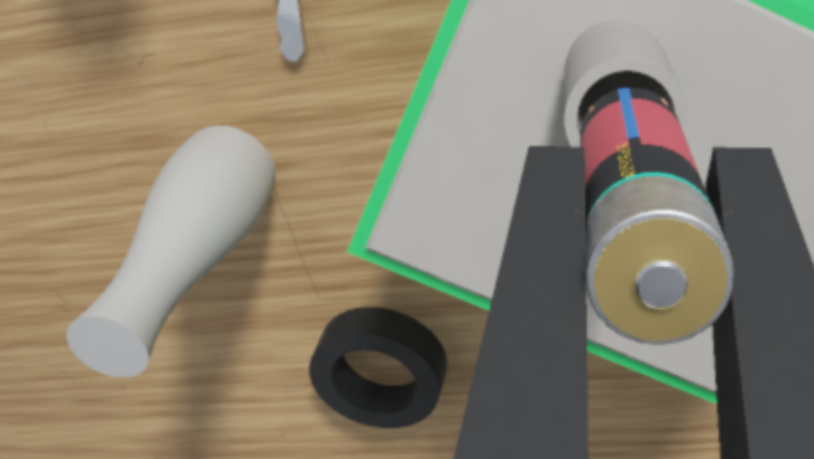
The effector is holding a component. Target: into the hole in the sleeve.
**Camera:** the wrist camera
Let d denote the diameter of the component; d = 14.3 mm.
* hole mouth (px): [626, 119]
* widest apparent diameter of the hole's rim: 99 px
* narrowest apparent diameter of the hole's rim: 95 px
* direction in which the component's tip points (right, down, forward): [0.01, -0.36, 0.93]
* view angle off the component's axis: 17 deg
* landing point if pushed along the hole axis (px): [626, 118]
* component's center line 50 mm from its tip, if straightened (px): [660, 280]
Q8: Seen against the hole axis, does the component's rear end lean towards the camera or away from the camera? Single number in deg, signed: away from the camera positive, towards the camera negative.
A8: 0
